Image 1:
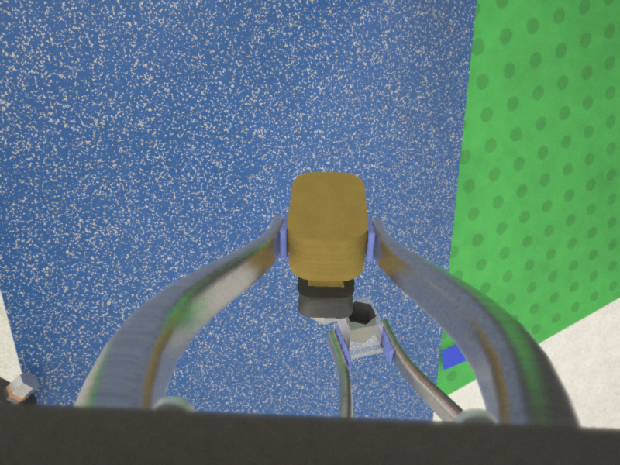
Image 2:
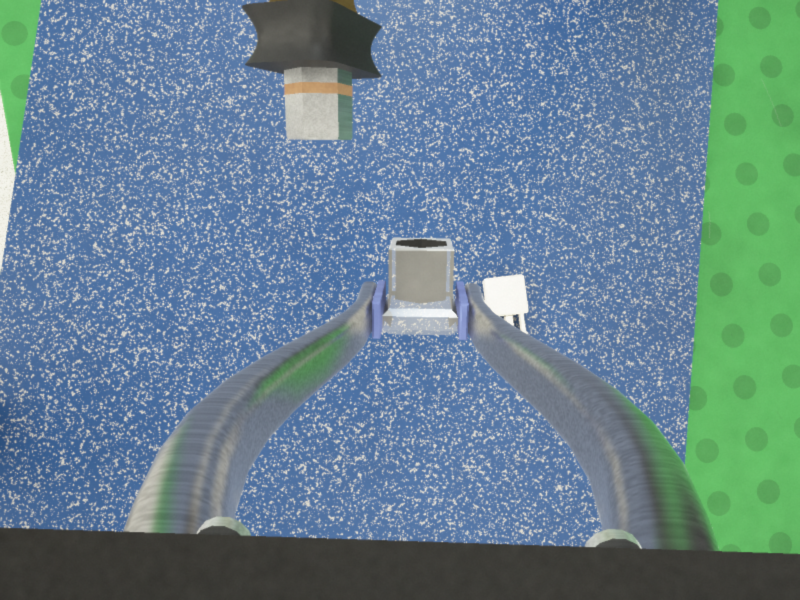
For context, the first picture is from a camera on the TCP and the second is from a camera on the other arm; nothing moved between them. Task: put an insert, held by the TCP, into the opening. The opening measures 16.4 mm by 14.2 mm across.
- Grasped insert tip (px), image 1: (325, 311)
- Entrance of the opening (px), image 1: (360, 312)
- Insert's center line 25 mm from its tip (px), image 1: (326, 270)
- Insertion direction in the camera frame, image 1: [0.00, 0.78, 0.62]
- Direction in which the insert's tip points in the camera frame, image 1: [0.00, 0.78, 0.62]
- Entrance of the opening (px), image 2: (421, 243)
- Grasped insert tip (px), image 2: (320, 139)
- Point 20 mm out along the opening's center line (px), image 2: (422, 170)
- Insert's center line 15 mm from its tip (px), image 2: (318, 73)
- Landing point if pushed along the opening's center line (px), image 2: (323, 253)
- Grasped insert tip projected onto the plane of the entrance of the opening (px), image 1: (324, 350)
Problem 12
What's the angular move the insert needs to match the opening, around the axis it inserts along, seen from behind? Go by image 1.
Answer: 18 degrees counterclockwise
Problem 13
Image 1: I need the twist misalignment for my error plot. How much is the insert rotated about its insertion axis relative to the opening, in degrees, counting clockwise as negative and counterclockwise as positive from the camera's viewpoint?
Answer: -18°
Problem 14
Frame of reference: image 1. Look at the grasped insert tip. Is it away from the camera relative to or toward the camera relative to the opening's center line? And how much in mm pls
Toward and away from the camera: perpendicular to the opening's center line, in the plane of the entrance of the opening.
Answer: Toward, 25.8 mm
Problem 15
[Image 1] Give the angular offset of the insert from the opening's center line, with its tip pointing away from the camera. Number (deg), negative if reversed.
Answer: 0
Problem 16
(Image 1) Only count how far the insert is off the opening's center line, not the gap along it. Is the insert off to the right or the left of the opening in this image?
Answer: The left
